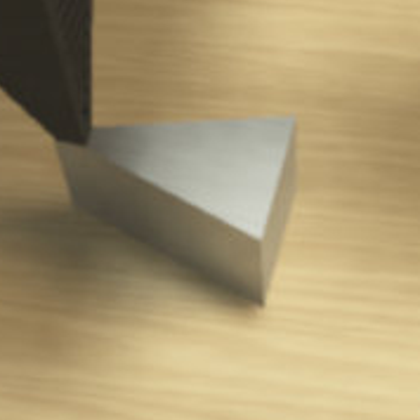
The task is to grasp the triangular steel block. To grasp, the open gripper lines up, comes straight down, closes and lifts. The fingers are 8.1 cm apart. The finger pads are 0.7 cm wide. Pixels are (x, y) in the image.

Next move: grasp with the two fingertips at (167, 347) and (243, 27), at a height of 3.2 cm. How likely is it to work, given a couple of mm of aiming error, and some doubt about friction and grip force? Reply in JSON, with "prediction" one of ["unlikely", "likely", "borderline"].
{"prediction": "borderline"}
